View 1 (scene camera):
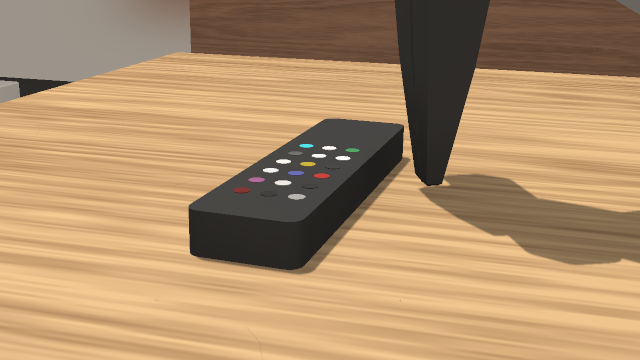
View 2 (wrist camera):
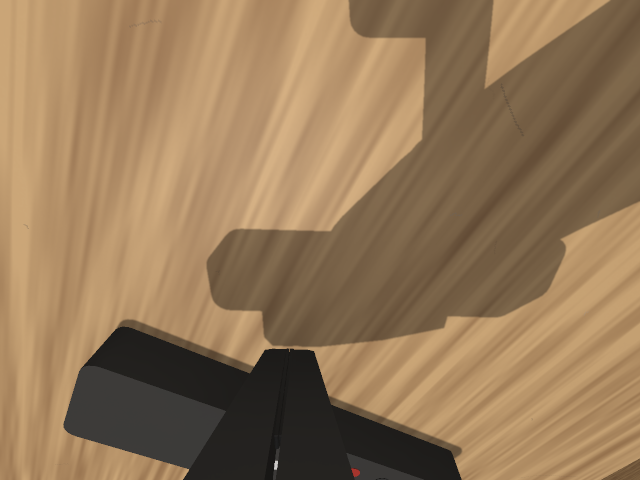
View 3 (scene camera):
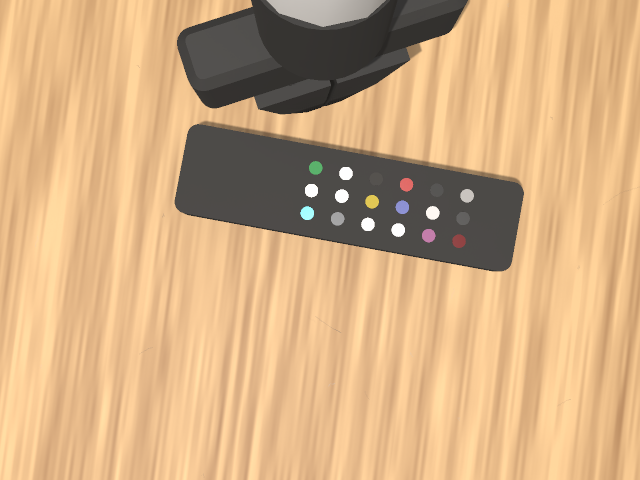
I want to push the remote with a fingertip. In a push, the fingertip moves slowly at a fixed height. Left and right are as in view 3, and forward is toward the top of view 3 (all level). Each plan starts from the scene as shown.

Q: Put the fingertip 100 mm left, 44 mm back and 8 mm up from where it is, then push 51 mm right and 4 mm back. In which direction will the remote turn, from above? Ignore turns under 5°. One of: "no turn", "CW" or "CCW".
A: no turn

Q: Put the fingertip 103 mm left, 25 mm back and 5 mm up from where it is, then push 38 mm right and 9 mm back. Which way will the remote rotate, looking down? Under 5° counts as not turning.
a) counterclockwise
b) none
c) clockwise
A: b

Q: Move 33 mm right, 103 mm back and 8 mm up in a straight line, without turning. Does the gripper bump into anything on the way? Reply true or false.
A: true
